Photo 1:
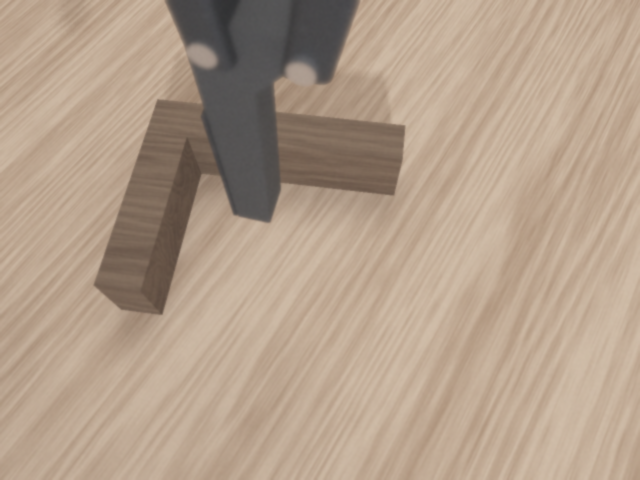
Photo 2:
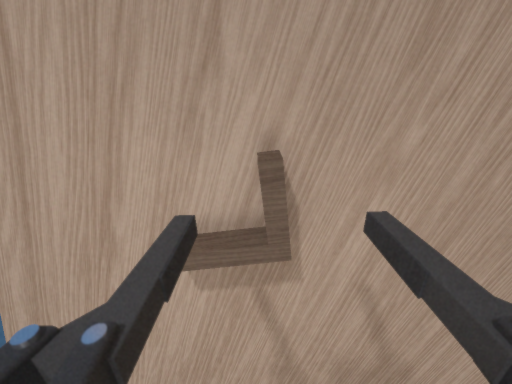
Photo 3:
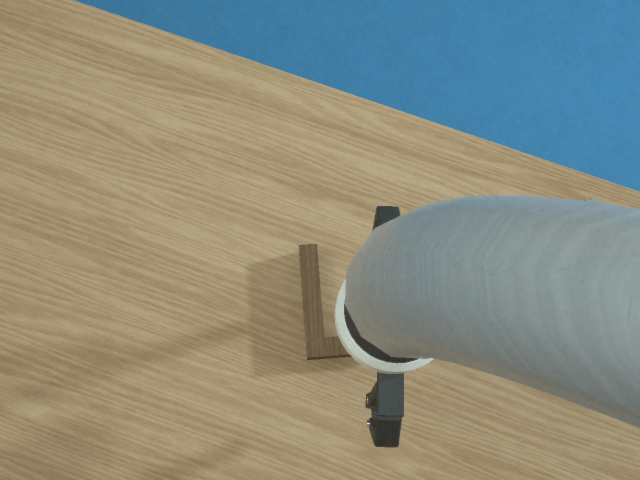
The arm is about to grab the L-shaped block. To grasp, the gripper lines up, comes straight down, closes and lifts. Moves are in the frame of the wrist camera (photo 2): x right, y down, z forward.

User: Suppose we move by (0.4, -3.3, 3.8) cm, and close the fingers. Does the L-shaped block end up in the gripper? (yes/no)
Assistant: yes
